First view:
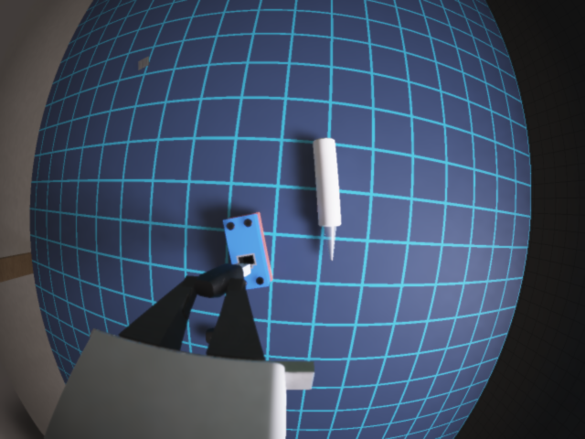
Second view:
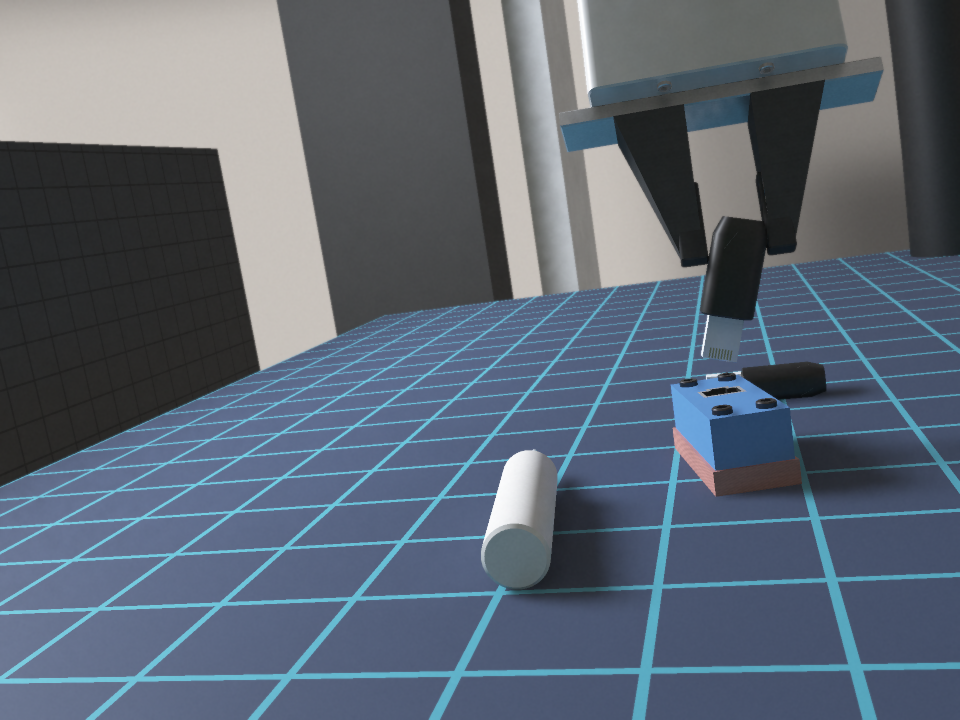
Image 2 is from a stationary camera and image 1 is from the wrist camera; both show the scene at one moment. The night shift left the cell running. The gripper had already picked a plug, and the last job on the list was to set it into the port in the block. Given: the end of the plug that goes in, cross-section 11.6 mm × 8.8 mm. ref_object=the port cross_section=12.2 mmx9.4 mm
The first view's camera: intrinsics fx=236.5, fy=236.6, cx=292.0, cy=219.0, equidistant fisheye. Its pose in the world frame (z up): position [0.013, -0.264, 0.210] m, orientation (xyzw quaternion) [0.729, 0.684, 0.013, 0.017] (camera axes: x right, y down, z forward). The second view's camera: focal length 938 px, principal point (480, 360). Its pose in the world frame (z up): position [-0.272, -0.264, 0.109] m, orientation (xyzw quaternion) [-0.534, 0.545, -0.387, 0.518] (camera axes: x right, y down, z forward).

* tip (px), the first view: (243, 267)
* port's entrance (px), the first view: (246, 260)
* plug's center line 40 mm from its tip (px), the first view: (212, 284)
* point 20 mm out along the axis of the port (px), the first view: (240, 266)
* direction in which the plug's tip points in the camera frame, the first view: [0.27, -0.07, 0.96]
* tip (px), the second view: (718, 358)
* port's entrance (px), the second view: (721, 391)
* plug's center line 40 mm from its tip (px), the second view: (738, 242)
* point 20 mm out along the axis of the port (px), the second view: (715, 334)
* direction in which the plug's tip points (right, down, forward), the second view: [-0.12, 0.98, 0.18]
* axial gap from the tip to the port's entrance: 11.0 mm
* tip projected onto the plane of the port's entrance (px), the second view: (722, 389)
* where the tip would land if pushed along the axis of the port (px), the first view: (246, 264)

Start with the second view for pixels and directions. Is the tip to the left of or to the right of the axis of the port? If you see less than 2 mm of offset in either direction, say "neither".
neither

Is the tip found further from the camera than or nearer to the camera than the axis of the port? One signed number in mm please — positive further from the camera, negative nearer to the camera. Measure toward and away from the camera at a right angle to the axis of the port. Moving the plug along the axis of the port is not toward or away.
3.1

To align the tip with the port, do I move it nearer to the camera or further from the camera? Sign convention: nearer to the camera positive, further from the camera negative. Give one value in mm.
3.1

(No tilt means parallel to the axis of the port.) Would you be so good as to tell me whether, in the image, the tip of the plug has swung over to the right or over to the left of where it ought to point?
It has swung 16° over to the left.

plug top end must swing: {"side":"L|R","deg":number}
{"side":"L","deg":16}

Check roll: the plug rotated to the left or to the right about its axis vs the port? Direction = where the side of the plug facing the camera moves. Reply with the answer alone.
left
